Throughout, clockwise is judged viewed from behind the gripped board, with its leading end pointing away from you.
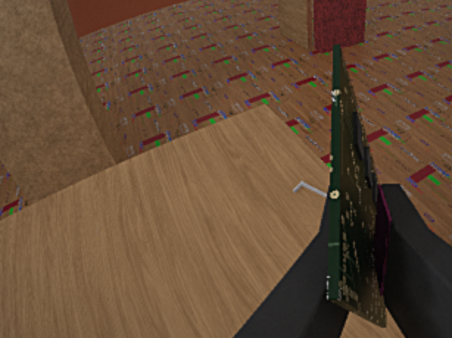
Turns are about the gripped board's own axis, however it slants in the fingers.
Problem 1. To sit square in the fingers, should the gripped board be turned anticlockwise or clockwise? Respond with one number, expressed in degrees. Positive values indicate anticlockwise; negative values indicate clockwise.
-14.8
